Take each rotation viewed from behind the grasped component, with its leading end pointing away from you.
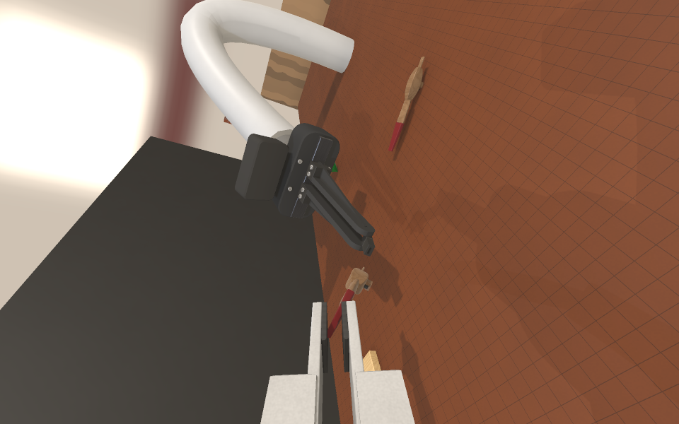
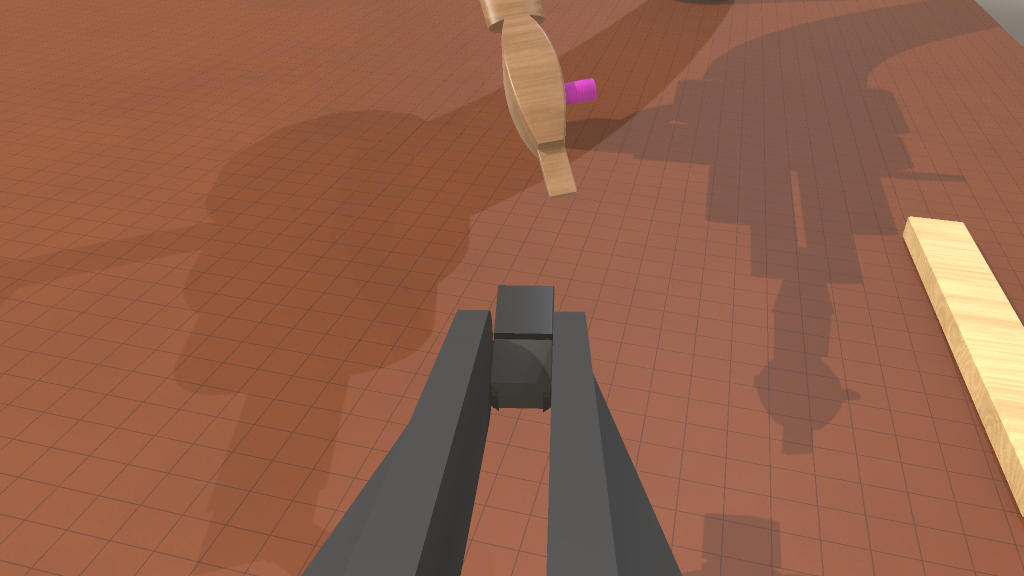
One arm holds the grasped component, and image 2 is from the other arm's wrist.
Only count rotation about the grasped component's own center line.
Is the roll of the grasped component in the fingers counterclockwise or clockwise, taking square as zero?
Clockwise
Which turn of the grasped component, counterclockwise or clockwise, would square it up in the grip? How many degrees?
28° counterclockwise
